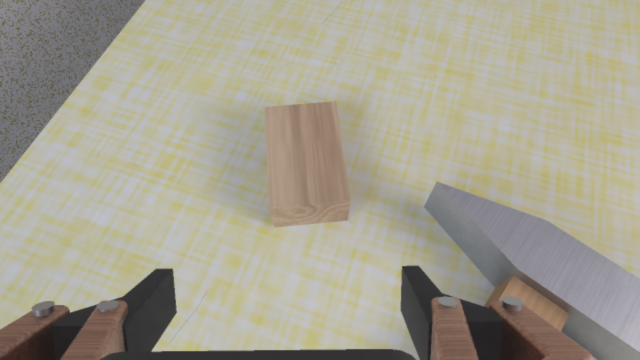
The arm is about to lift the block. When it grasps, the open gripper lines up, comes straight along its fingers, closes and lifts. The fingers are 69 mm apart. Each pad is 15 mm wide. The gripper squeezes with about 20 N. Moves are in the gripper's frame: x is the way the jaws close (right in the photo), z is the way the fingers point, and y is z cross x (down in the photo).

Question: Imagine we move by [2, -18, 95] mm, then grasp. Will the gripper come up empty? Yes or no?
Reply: Yes

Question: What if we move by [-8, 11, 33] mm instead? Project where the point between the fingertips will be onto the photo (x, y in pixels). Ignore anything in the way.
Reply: [274, 276]
